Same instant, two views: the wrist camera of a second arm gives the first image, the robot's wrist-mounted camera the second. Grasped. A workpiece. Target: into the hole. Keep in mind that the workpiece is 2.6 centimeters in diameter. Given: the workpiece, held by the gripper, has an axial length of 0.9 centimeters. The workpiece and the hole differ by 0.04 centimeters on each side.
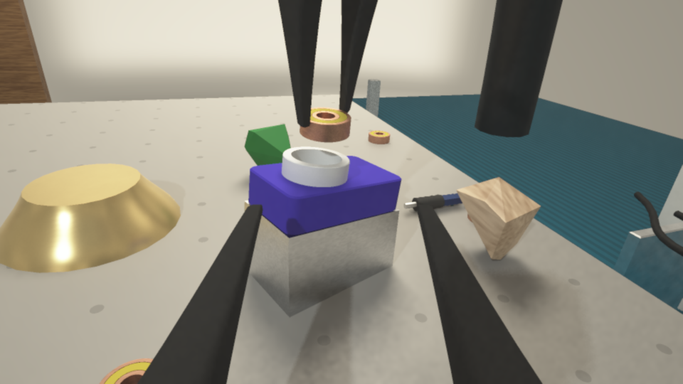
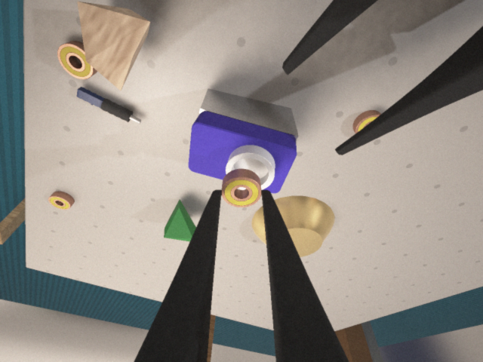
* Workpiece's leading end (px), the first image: [324, 132]
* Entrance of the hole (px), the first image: [316, 156]
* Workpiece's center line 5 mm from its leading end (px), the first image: [325, 123]
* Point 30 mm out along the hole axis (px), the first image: [323, 98]
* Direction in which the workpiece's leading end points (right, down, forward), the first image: [-0.08, 0.86, 0.50]
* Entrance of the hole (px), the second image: [249, 173]
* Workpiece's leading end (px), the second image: [241, 184]
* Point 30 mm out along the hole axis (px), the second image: [243, 204]
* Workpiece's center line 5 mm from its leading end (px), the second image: [241, 189]
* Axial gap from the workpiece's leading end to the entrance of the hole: 12.3 mm
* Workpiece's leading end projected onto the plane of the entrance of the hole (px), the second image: [244, 173]
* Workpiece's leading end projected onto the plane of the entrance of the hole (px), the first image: [322, 155]

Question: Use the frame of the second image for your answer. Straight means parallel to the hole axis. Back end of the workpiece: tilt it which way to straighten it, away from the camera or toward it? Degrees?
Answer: Away from the camera, 4.1°

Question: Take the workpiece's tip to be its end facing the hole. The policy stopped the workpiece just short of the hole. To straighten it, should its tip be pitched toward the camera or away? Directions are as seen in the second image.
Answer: Its tip should be pitched toward the camera.

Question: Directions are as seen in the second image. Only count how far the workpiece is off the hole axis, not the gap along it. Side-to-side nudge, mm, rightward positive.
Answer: 4.1 mm

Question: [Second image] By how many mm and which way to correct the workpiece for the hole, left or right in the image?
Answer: 4.1 mm right

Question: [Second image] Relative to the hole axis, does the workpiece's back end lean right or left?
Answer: Right

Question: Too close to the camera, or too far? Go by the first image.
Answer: Too far.

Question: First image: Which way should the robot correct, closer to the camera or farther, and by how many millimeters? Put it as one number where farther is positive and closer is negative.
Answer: -3.1 mm

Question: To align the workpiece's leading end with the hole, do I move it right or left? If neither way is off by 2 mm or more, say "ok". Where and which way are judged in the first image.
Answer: Left

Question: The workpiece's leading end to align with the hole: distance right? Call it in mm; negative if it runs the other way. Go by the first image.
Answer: -2.7
